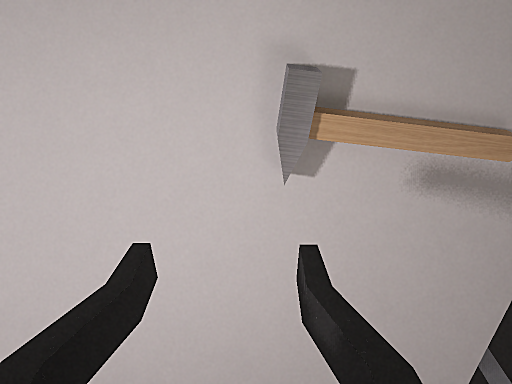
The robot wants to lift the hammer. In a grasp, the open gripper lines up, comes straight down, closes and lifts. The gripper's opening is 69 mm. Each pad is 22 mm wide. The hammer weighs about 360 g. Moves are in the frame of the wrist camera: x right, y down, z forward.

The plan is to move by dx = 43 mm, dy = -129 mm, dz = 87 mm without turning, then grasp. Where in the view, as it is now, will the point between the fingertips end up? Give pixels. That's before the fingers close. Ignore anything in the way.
(294, 67)

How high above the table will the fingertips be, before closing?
3 mm

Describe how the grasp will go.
It's held firmly, and lifts cleanly.

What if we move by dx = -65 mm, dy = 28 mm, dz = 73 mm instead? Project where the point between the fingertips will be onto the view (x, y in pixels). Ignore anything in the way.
(144, 277)

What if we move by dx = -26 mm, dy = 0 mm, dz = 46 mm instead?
(191, 245)

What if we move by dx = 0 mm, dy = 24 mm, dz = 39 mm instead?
(232, 286)

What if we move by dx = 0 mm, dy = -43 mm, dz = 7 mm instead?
(227, 173)

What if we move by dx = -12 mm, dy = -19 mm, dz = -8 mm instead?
(196, 224)

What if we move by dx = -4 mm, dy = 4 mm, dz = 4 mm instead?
(218, 268)

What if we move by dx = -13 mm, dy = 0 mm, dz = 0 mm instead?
(198, 261)
